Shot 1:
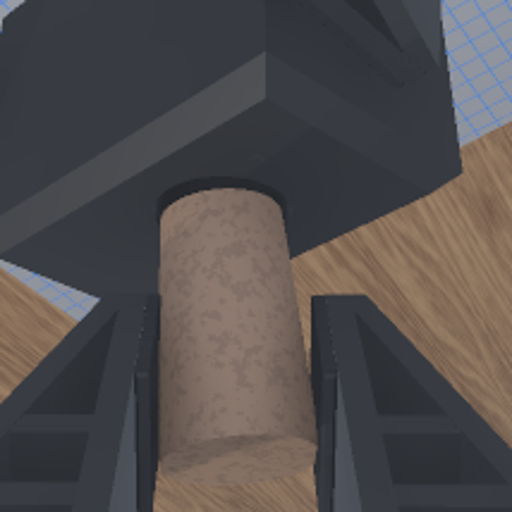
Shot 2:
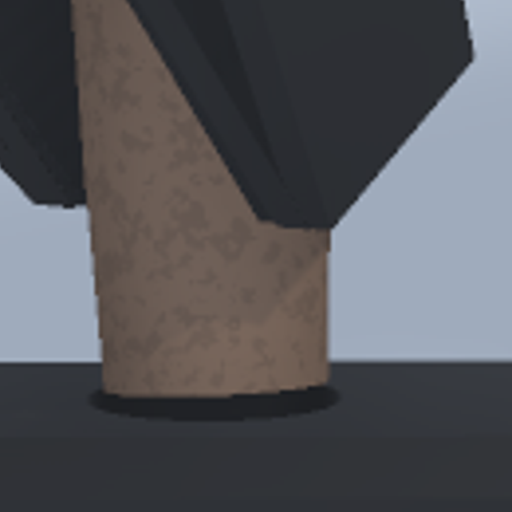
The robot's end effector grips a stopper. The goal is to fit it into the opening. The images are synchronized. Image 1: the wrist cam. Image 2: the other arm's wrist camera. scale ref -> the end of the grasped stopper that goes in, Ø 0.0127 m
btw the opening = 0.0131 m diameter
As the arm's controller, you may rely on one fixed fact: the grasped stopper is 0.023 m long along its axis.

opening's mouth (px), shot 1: (222, 213)
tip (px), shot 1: (221, 219)
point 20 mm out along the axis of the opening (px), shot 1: (219, 418)
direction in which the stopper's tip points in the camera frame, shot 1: [-0.08, -0.81, 0.58]
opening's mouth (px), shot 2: (214, 396)
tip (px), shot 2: (216, 384)
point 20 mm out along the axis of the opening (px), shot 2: (213, 6)
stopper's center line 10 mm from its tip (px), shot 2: (208, 189)
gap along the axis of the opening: 0.6 mm
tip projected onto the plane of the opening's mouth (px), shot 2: (216, 396)
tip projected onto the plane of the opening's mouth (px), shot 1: (221, 213)

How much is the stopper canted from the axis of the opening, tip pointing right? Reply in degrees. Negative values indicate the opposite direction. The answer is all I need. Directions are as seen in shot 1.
-5

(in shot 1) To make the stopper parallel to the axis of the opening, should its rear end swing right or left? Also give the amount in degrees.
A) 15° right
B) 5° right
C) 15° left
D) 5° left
D
